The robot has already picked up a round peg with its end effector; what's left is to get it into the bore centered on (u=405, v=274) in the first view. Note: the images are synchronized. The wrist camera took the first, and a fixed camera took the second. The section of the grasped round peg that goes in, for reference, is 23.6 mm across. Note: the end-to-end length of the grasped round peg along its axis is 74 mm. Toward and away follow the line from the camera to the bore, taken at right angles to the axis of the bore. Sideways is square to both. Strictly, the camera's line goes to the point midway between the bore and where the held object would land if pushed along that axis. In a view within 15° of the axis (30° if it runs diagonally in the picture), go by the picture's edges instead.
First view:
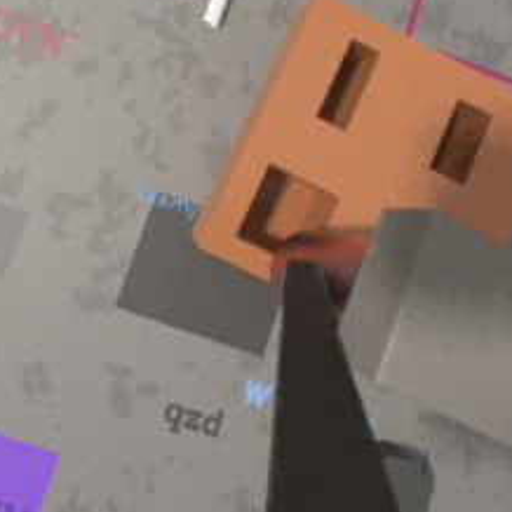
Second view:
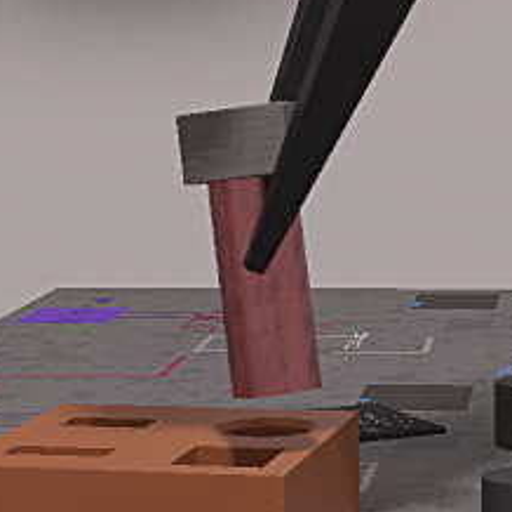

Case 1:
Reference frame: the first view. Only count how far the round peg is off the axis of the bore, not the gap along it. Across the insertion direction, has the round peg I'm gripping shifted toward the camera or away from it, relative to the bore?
It has shifted toward the camera.
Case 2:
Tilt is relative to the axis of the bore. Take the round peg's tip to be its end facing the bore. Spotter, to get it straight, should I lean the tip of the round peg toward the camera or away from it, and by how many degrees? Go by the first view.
Away from the camera, 3°
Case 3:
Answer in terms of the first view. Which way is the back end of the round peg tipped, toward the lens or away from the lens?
Away from the lens
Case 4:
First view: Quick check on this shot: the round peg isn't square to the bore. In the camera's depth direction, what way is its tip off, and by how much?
Toward the camera, 3°
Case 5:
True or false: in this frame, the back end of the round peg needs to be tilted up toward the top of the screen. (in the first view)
False
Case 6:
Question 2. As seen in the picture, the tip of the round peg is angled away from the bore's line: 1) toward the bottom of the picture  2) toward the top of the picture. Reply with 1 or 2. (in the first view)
1
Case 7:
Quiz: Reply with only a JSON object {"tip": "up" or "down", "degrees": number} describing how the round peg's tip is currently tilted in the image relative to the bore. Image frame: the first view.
{"tip": "down", "degrees": 8}
